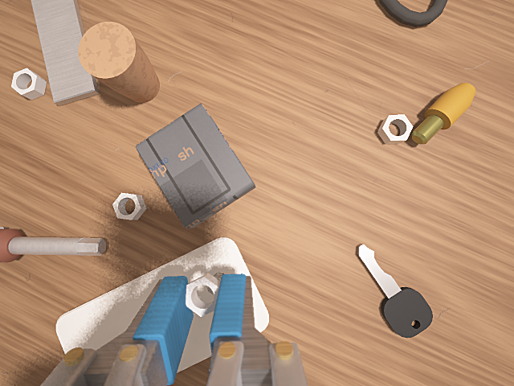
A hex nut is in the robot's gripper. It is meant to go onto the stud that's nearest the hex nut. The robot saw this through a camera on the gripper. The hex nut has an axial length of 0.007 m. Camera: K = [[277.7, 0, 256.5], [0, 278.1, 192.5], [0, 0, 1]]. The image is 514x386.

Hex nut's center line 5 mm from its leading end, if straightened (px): (204, 295)
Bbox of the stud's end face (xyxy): [206, 277, 223, 295]
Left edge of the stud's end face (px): (206, 286)
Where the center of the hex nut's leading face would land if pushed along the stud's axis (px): (215, 282)
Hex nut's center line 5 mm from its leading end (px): (203, 295)

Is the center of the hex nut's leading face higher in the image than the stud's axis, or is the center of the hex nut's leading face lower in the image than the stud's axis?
Higher

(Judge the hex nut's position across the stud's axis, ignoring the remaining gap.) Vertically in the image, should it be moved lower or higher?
Lower
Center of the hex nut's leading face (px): (207, 291)
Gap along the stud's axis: 15.2 mm
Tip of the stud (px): (215, 286)
